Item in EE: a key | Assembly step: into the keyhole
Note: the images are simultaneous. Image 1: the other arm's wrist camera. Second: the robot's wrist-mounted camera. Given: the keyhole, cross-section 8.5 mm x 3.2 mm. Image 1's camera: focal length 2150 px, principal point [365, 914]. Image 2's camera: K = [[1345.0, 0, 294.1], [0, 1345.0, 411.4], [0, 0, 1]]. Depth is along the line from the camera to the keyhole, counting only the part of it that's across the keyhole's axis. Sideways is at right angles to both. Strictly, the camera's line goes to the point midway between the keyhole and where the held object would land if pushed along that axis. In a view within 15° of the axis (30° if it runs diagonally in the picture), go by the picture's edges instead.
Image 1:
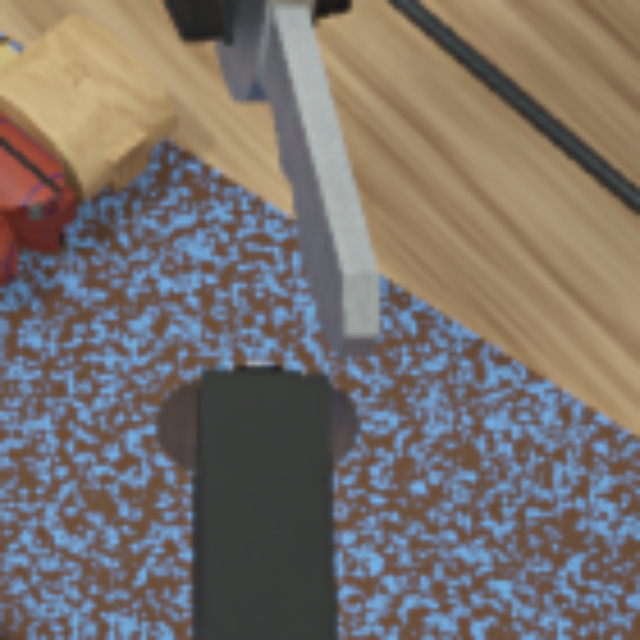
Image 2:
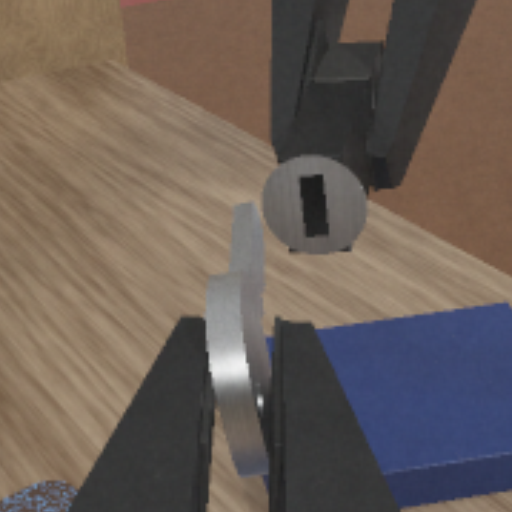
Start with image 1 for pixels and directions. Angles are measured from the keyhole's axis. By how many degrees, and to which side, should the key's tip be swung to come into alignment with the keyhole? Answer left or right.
10 degrees, left

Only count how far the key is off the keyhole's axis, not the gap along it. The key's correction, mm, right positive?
-7.0 mm
